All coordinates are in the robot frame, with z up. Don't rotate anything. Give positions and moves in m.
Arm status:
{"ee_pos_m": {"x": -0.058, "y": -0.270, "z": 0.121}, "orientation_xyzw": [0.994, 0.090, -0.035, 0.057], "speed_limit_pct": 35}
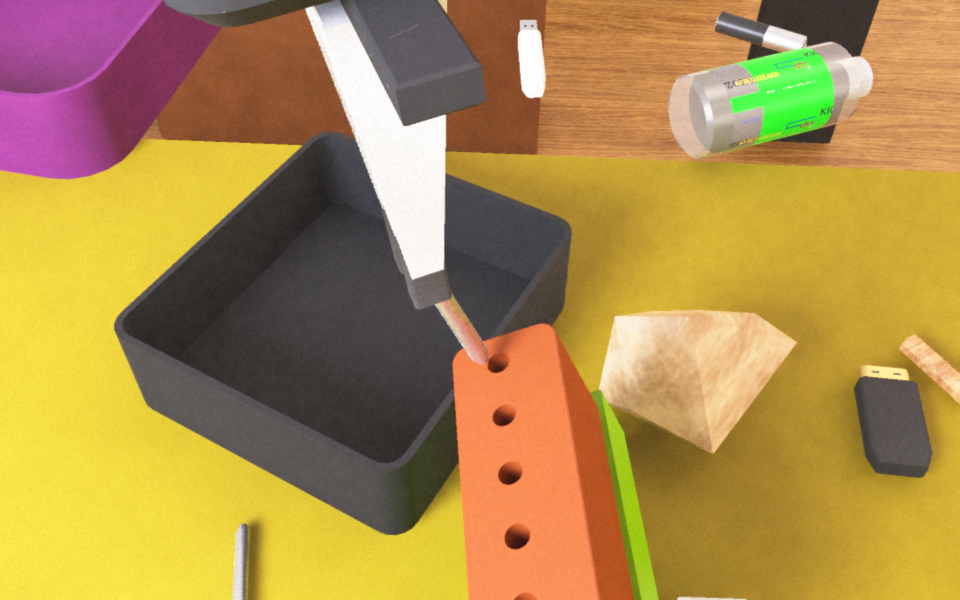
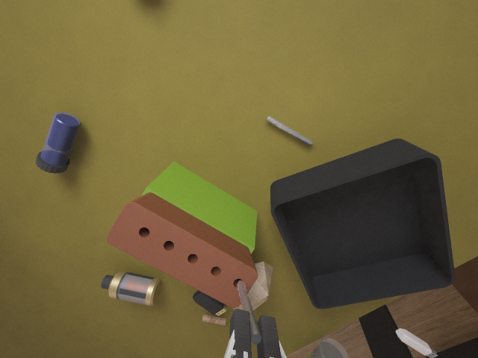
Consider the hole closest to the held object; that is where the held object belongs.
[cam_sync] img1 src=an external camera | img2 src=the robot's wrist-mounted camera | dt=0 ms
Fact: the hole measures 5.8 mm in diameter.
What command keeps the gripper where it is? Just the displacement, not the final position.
{"x": 0.000, "y": 0.000, "z": 0.000}
